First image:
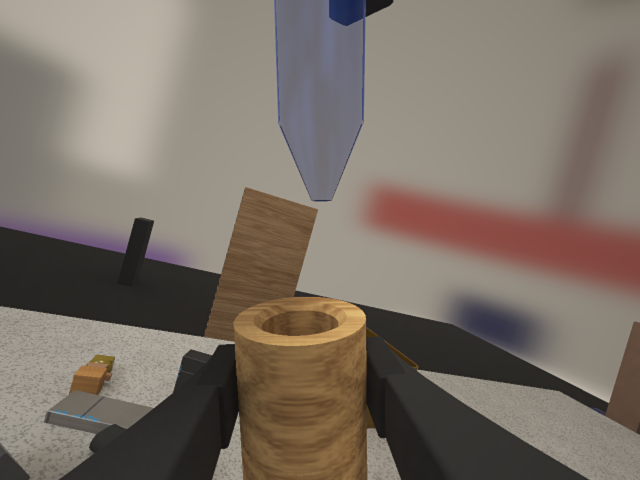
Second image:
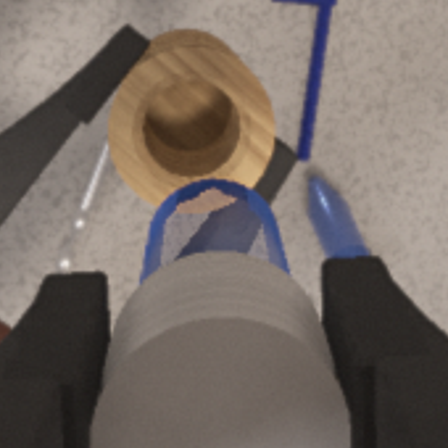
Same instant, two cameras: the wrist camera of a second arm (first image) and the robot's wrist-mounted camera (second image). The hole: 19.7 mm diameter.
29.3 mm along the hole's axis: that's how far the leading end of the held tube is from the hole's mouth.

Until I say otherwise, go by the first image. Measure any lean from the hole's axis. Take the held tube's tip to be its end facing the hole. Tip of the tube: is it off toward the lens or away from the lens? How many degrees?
Away from the lens, 4°
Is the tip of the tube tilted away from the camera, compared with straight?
Yes
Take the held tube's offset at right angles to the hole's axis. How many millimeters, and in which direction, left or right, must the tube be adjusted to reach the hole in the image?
6 mm, left
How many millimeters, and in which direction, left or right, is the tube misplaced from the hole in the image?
6 mm, right
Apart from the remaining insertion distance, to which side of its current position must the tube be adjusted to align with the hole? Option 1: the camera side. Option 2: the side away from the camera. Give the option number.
2
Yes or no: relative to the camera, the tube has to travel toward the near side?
No
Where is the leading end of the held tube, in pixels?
(321, 200)
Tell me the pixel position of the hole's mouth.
(300, 316)
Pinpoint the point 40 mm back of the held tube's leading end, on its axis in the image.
(319, 9)
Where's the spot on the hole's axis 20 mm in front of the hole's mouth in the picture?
(297, 239)
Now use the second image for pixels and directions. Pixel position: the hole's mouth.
(192, 130)
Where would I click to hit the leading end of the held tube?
(212, 202)
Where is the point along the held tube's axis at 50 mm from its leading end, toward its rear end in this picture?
(218, 366)
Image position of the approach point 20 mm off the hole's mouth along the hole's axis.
(195, 151)
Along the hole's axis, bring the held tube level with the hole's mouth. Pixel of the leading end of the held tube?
(204, 162)
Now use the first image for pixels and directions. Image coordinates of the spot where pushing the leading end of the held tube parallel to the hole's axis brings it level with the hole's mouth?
(324, 320)
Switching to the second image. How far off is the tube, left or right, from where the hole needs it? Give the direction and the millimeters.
2 mm right
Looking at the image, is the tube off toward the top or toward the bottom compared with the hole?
It's off toward the bottom of the image.
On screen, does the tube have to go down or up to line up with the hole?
Up
